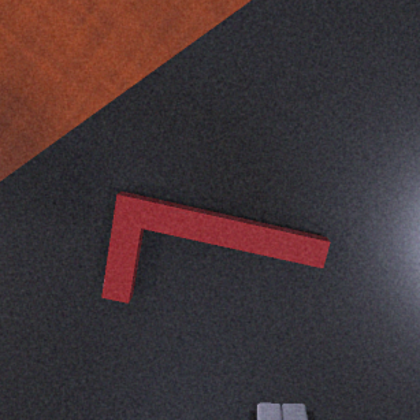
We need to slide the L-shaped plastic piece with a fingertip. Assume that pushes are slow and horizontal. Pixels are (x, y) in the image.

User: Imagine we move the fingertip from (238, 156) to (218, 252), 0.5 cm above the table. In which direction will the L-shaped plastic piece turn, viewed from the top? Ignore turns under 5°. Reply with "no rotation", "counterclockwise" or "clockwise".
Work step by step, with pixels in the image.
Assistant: In the image, it goes mostly down.
The center of mass is at (195, 238).
The push's line passes right of the center of mass.
Pushing down, right of the center of mass, turns it clockwise.
Answer: clockwise
